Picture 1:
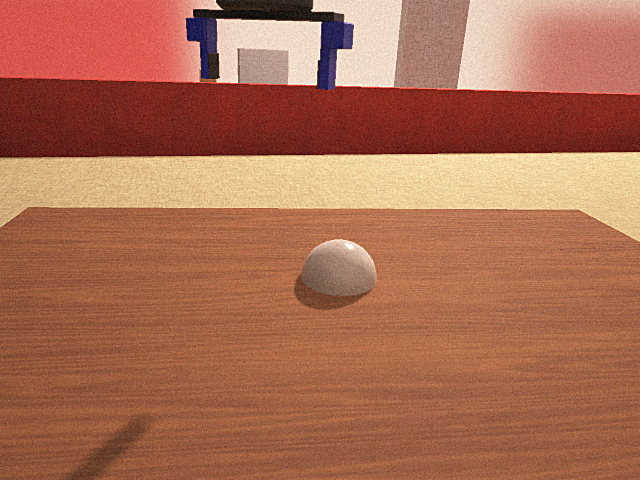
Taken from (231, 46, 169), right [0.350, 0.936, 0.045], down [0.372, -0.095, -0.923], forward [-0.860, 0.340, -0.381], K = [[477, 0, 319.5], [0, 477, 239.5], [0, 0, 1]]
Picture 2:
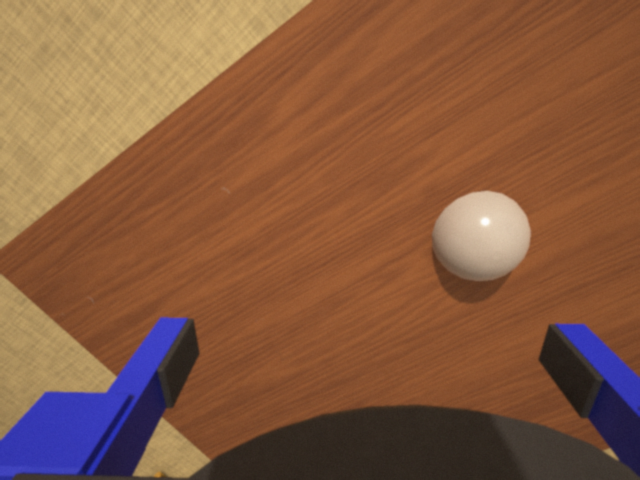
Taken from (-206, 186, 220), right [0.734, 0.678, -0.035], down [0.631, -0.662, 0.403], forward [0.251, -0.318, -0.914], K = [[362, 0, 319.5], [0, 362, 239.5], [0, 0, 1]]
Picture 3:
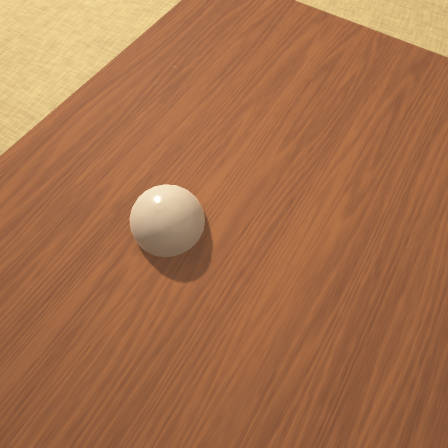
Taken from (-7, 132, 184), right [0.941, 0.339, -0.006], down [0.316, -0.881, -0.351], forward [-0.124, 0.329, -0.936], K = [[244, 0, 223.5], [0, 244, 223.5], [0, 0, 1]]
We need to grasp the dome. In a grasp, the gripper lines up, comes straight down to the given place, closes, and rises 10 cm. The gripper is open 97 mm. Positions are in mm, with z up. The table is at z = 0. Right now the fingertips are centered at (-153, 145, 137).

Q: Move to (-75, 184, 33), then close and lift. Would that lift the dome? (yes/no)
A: no

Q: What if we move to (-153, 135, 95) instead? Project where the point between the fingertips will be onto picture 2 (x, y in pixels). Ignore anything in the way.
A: (342, 284)

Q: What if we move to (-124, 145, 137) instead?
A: (436, 394)

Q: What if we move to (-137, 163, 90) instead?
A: (418, 258)

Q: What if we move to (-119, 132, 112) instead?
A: (401, 365)

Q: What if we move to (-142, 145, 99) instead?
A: (380, 291)

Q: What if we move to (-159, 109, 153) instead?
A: (263, 442)

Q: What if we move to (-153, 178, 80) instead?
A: (416, 195)

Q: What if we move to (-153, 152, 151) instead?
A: (393, 358)
